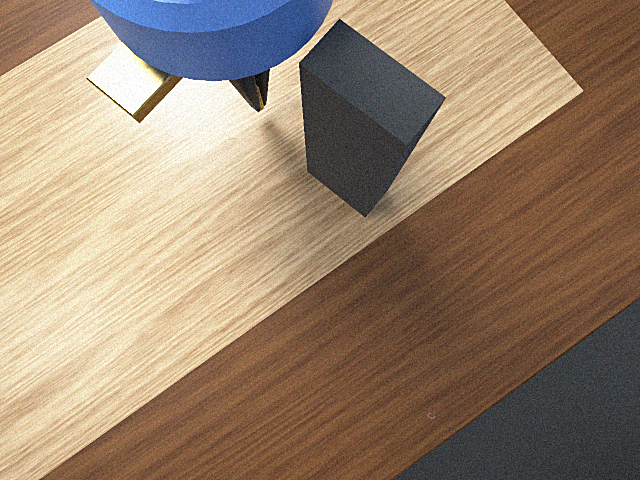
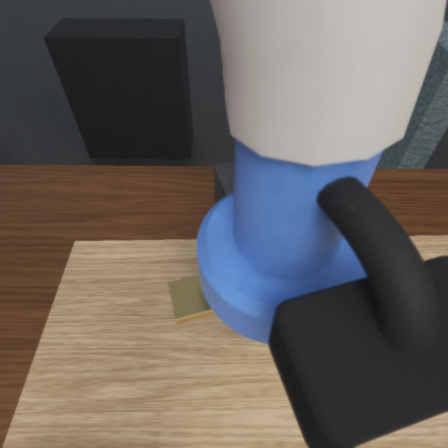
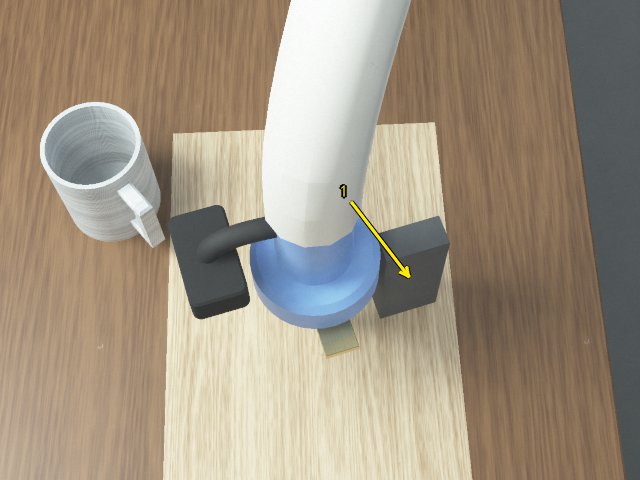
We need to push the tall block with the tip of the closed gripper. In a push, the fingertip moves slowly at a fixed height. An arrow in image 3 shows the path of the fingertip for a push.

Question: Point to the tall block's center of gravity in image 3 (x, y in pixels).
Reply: [407, 270]
